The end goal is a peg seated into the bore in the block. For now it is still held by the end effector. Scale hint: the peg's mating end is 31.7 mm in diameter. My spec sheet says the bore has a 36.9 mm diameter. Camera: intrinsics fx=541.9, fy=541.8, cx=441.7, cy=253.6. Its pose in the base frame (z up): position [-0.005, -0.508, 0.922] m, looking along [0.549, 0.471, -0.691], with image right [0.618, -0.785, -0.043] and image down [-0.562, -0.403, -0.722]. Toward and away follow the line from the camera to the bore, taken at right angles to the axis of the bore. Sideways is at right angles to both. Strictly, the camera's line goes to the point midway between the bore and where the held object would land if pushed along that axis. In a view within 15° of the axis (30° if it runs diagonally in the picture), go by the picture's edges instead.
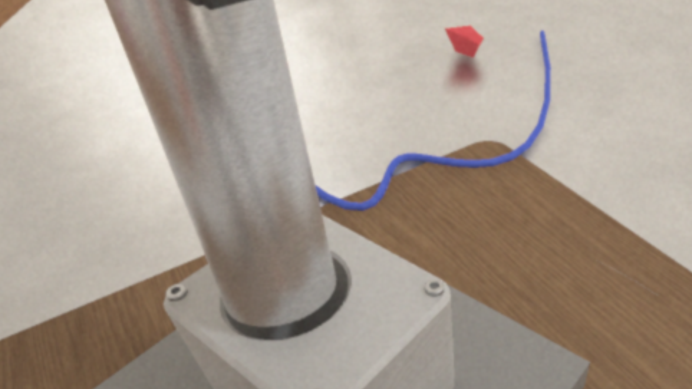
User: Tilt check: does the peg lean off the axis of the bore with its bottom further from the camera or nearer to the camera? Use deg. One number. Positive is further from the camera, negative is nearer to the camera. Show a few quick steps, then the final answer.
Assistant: If it were straight, the peg would be seen about 46° from end-on
It's seen about 53° from end-on
Its tail end leans 53 - 46 = 7° further from the camera, so its bottom points nearer to the camera
So: -7
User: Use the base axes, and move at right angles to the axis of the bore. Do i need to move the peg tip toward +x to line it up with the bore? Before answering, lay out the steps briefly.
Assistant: Move to the right ≈ 1.4 mm, along [0.90, -0.44, 0.00]
Move further from the camera ≈ 3.5 mm, along [0.44, 0.90, 0.00]
x: 1.4 × 0.9 + 3.5 × 0.44 = 2.8 mm
So: yes
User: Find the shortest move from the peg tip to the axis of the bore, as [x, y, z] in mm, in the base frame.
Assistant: [2.8, 2.6, 0.0]
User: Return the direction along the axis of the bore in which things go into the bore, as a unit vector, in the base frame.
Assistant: [0.00, 0.00, -1.00]
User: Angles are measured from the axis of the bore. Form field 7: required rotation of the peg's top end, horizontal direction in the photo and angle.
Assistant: Left, 2°
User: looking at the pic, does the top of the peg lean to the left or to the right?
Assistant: right
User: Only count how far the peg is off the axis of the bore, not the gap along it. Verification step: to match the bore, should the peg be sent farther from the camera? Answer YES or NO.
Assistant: YES
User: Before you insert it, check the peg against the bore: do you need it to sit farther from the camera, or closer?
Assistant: Farther
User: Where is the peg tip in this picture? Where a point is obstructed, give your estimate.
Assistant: [283, 293]
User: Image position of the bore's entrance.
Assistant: [286, 288]
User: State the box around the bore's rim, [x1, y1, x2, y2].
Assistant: [223, 246, 347, 337]
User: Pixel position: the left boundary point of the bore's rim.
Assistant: [223, 310]
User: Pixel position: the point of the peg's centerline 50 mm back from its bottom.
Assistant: [234, 132]
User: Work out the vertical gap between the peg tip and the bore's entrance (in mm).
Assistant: 1.9 mm
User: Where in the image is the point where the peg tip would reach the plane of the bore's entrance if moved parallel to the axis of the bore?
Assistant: [284, 297]
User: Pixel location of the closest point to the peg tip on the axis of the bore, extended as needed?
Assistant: [284, 283]
